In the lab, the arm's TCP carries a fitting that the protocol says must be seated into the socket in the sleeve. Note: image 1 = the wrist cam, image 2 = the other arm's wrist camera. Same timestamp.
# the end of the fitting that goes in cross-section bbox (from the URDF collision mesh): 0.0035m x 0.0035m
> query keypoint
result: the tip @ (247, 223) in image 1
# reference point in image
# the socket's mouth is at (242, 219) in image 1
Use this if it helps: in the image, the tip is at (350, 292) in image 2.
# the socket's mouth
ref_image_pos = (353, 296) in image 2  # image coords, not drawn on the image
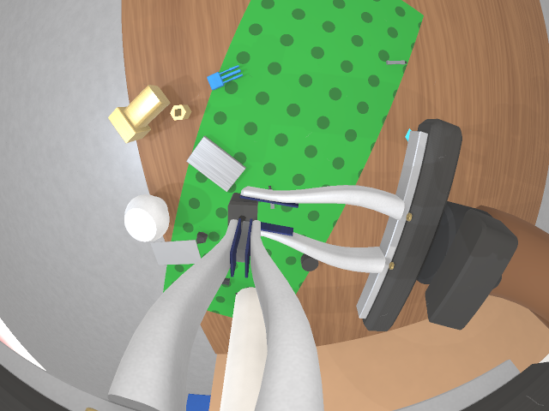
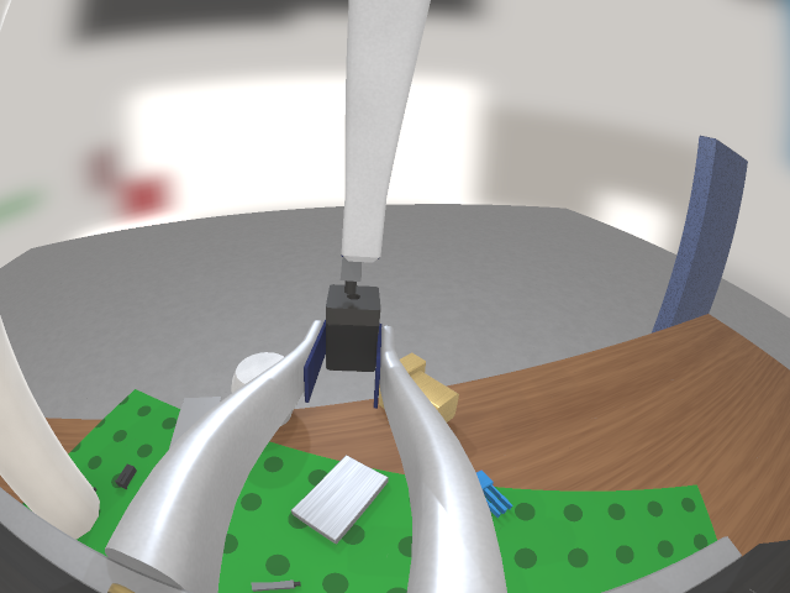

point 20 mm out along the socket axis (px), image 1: (239, 234)
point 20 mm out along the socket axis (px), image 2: (357, 235)
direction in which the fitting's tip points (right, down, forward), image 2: [-0.11, 0.90, 0.43]
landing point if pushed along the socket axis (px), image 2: (349, 300)
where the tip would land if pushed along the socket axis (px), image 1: (247, 221)
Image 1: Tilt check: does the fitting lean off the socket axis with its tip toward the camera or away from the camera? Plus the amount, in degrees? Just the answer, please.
0.4 degrees away
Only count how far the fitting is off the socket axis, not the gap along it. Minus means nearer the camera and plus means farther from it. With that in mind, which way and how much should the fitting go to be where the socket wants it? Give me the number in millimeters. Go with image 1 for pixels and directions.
-1 mm
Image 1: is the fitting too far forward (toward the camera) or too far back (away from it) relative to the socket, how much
too far back, 1 mm
